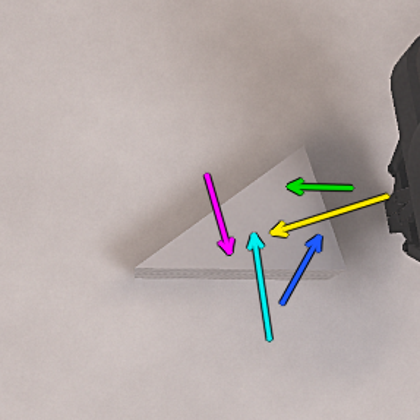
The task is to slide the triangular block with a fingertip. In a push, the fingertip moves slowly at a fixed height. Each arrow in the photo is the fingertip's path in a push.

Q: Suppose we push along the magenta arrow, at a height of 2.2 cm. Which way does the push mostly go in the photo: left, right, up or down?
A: down

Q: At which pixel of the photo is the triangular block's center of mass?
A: (255, 234)

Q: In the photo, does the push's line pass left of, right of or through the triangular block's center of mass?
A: Left of it

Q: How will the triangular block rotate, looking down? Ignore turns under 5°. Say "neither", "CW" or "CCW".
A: CCW
